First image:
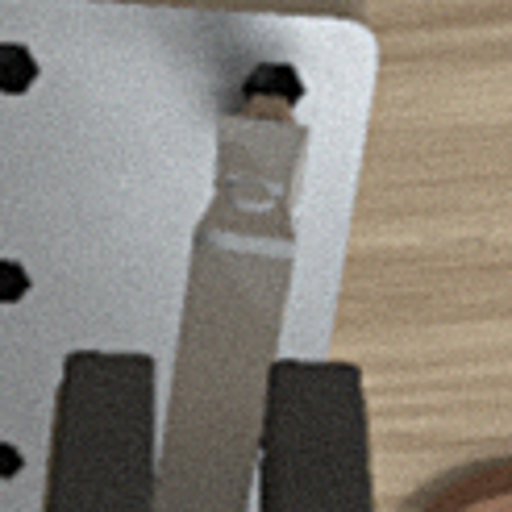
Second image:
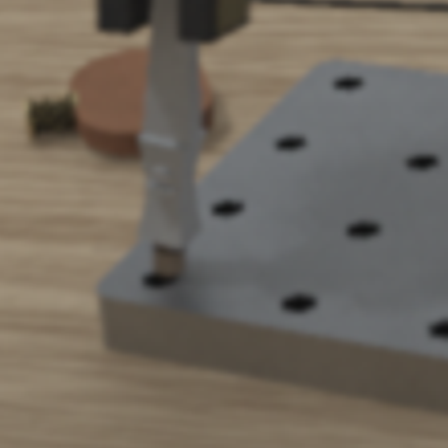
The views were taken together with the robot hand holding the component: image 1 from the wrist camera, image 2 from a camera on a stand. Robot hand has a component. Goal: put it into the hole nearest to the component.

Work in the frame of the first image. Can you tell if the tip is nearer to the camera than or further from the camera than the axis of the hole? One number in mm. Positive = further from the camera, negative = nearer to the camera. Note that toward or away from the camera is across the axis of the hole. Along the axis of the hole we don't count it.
+3.5
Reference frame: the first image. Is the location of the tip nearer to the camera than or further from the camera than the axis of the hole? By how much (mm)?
further, 3.5 mm
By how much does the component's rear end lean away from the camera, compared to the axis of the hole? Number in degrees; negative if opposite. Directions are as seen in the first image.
+2
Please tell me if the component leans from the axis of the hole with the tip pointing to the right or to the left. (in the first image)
right
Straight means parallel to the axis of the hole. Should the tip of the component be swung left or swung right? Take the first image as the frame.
It should be swung left.
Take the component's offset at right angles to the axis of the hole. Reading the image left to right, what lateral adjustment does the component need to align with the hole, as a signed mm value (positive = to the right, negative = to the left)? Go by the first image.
+1.0 mm
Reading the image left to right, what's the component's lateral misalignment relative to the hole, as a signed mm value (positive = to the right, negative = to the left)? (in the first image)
-1.0 mm
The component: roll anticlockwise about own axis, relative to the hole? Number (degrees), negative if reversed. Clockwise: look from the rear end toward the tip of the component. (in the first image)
+1
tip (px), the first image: (267, 120)
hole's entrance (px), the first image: (273, 89)
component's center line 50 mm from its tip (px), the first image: (214, 420)
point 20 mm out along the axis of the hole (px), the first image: (281, 180)
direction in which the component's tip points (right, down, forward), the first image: [0.18, -0.55, 0.82]
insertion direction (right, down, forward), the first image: [0.06, -0.52, 0.85]
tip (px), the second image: (168, 266)
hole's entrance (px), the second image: (159, 279)
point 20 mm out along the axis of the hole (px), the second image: (147, 188)
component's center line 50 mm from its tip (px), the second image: (174, 33)
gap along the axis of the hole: 0.8 mm
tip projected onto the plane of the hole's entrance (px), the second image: (169, 270)
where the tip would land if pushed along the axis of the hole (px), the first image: (267, 117)
